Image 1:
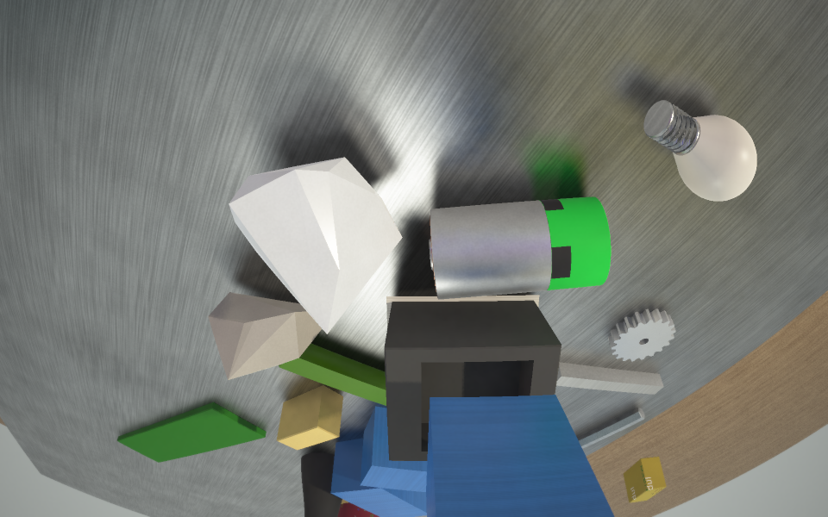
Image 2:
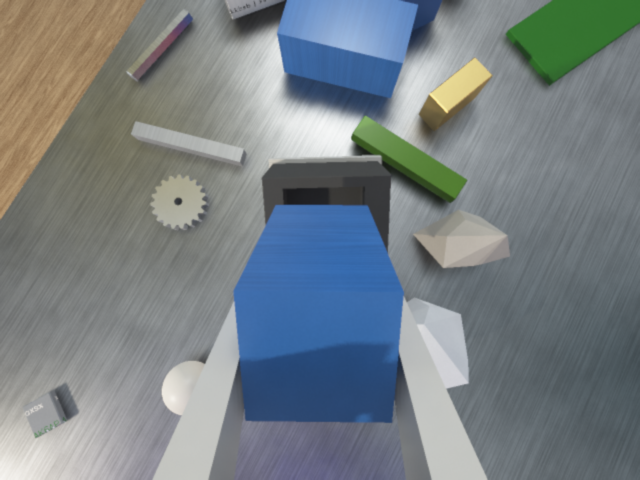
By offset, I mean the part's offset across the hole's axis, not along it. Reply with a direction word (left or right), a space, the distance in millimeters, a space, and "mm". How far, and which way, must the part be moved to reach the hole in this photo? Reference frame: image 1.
left 2.0 mm
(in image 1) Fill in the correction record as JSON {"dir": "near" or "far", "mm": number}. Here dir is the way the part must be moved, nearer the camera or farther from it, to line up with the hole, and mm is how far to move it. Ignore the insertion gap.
{"dir": "far", "mm": 1.3}
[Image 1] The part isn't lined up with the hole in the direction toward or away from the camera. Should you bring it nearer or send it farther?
Farther
